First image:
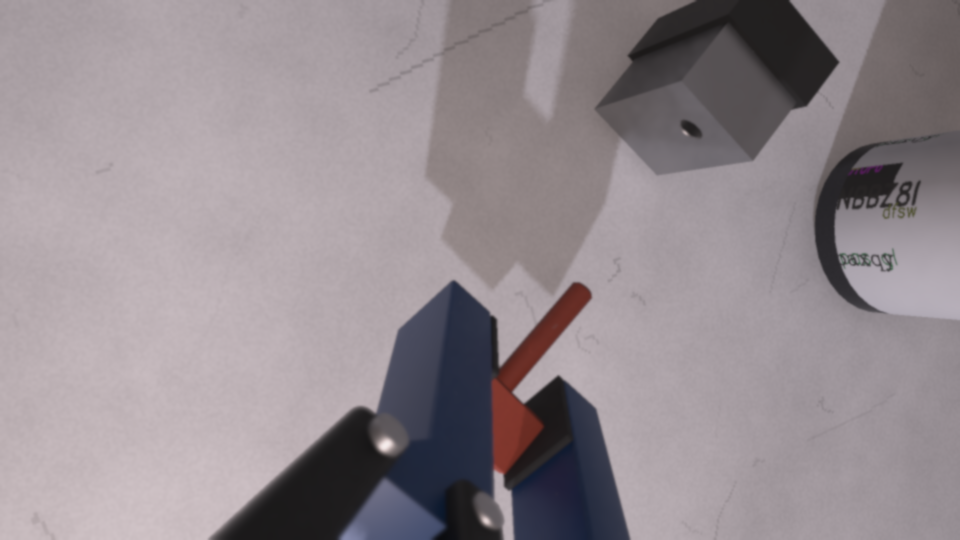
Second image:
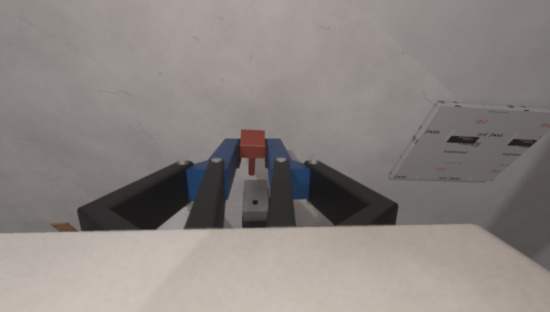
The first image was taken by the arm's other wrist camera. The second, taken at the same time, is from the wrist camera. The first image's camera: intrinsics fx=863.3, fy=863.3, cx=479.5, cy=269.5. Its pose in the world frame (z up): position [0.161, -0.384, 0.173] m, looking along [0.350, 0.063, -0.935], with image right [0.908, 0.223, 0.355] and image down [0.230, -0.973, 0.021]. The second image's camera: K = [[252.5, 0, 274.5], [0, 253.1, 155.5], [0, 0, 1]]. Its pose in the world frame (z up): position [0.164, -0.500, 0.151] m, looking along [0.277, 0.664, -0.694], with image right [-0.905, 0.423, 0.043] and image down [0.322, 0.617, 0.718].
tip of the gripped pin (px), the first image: [584, 288]
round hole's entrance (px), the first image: [690, 129]
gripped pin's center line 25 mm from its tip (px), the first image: [499, 387]
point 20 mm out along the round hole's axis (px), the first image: [632, 203]
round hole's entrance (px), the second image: [255, 202]
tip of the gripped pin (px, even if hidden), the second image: [251, 173]
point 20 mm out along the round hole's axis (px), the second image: [254, 188]
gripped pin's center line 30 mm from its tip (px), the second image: [252, 144]
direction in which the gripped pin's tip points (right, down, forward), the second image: [-0.09, 0.70, 0.71]
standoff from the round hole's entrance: 40 mm
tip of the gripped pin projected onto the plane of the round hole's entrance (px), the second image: [252, 203]
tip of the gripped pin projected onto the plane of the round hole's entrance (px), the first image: [701, 136]

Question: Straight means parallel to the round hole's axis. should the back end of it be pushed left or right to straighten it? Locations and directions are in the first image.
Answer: right

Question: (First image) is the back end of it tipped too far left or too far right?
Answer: left

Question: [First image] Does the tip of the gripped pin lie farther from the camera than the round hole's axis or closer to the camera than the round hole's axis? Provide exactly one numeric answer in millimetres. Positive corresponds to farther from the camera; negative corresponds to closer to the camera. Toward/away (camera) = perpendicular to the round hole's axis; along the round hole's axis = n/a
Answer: -1

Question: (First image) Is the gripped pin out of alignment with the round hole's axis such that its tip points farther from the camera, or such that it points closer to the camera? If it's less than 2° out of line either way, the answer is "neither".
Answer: neither

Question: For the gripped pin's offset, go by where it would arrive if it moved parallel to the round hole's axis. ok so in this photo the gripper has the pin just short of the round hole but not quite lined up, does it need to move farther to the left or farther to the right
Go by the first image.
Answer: farther to the left

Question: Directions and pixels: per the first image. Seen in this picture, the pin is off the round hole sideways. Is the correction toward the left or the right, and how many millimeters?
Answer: Toward the left, 3 mm

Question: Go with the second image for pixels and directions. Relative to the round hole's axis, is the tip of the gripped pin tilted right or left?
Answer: left

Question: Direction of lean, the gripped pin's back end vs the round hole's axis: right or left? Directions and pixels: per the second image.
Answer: right
